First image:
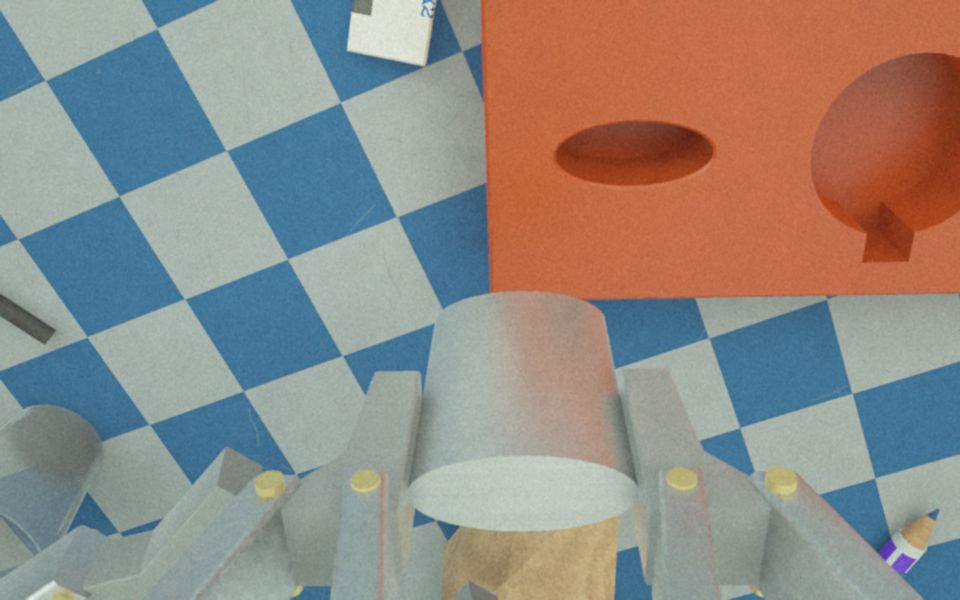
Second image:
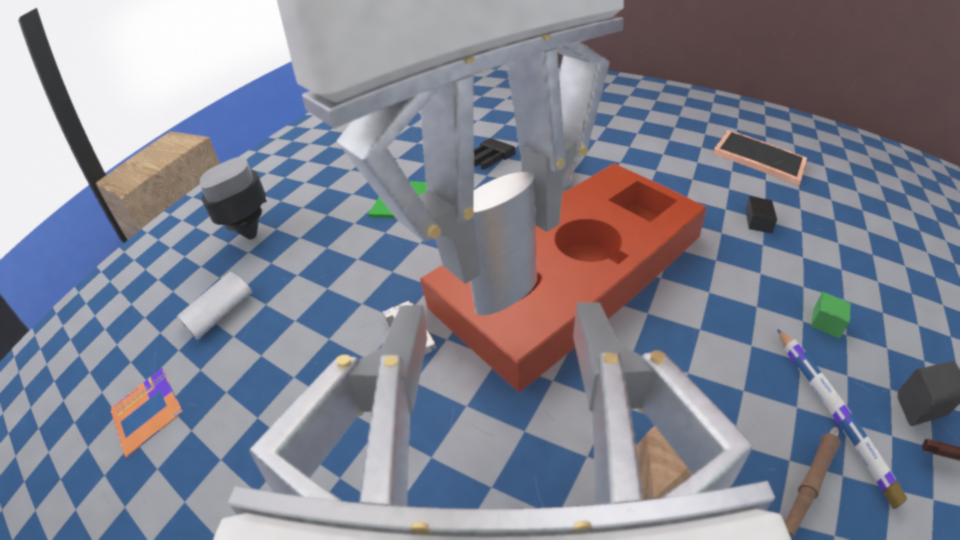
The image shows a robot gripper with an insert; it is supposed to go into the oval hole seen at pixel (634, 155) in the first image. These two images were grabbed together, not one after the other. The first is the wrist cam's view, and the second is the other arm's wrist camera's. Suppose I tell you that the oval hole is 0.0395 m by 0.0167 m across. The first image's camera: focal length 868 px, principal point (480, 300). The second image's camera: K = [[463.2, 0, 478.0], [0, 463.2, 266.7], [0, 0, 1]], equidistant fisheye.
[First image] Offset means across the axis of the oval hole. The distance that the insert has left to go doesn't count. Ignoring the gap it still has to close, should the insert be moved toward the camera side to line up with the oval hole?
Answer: Yes
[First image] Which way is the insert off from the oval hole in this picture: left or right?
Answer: left
